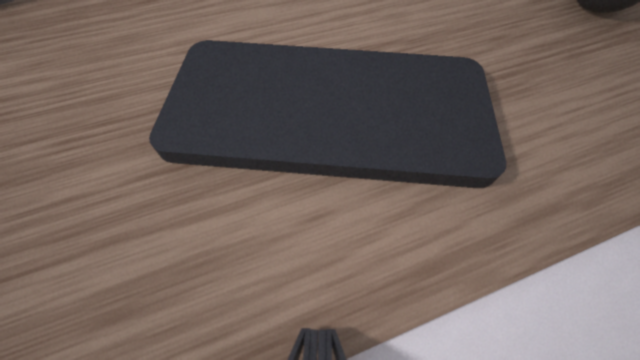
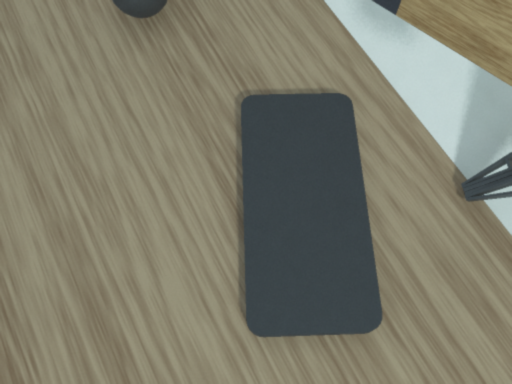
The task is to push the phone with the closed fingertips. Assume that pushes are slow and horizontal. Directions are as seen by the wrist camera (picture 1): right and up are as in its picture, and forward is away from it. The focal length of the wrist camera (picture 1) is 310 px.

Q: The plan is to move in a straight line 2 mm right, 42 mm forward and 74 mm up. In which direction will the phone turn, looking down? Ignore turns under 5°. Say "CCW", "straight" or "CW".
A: straight
